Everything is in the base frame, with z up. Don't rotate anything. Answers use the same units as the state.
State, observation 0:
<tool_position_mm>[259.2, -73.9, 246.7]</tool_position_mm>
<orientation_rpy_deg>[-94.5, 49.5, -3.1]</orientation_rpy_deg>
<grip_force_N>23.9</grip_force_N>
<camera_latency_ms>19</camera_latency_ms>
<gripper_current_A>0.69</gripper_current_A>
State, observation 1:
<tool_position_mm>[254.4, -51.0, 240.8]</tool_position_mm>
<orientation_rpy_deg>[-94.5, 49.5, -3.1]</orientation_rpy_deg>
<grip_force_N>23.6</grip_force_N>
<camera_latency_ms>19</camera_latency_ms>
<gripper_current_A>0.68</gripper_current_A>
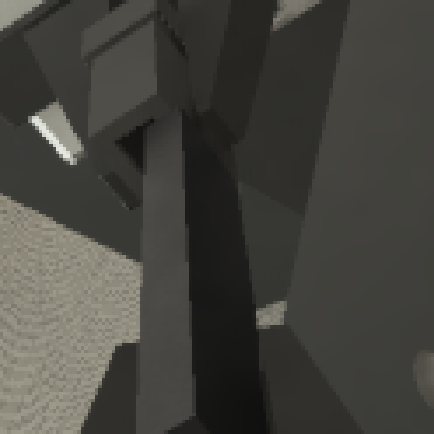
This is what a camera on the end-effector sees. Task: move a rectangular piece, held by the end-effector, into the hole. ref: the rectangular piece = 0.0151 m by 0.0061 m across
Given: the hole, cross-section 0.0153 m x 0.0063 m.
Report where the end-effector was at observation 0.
[259.2, -73.9, 246.7]
